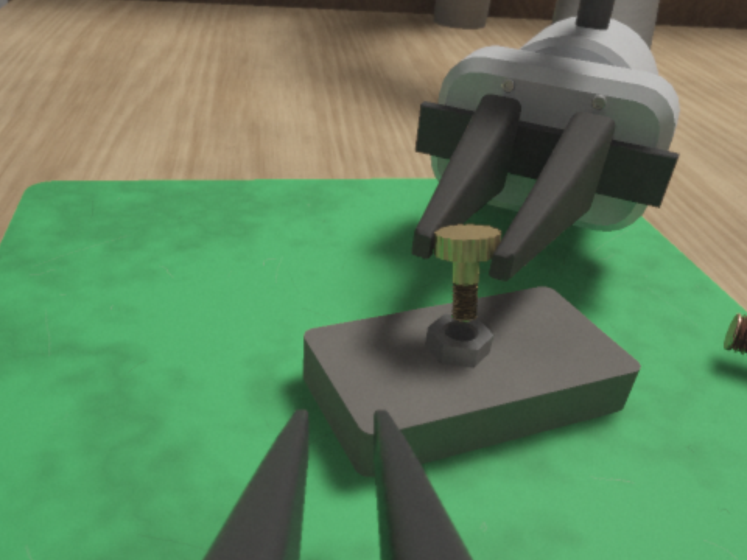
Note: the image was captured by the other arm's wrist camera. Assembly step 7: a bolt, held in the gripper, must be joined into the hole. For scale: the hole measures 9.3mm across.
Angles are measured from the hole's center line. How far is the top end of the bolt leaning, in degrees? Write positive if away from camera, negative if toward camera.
+12.1°

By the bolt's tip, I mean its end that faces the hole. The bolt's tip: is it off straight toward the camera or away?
Toward, by 12.1°.

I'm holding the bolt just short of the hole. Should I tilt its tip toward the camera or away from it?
Away from the camera.

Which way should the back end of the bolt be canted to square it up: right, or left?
It should be canted right.

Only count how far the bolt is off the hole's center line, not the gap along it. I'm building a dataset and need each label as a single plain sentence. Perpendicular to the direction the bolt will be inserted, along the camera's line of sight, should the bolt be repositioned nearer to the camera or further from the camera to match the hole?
It should be repositioned nearer to the camera.

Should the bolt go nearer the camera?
Yes

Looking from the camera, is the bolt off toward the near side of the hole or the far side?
Far side
